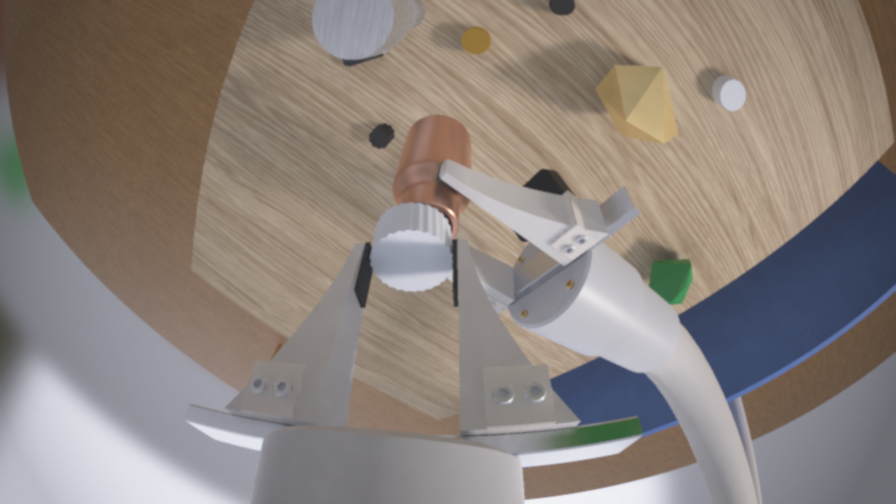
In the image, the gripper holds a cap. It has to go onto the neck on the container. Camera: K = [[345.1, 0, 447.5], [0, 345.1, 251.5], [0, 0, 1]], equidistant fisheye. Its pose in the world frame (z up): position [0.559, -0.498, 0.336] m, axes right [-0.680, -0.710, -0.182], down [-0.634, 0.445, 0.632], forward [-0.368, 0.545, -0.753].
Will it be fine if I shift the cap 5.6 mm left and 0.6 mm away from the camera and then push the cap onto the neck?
No. That move goes the wrong way. Swing the cap's tail end 4° left and 8° away from the camera, pivoting on its leading end. Move the cap 5.6 mm right and 0.6 mm away from the camera. Then slide it straight on.
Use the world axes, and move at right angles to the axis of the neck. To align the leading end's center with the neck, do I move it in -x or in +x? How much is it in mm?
-x, 4.7 mm
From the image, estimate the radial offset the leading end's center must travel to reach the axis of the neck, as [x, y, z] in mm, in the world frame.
[-4.7, -2.8, -0.9]
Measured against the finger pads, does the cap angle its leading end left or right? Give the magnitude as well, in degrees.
Left, 3°
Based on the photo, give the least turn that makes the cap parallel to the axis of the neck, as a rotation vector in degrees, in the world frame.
[-9, -1, -2]
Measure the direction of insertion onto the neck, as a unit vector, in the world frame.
[0.19, 0.00, -0.98]
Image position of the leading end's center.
[413, 234]
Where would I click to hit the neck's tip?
[427, 226]
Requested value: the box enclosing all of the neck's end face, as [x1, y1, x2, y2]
[397, 203, 457, 247]
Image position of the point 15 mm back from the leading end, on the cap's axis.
[411, 257]
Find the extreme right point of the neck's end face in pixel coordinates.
[456, 231]
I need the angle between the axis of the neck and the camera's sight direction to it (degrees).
44°
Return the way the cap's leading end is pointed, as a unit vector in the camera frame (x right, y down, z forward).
[-0.05, -0.65, 0.75]
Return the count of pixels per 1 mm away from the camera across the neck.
1.6
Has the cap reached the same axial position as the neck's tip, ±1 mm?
No
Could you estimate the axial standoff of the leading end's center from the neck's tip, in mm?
6.6 mm
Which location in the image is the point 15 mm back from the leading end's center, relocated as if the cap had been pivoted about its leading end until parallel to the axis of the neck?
[408, 260]
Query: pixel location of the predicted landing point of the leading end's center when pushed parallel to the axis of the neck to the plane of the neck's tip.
[414, 223]
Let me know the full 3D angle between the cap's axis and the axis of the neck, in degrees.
9°
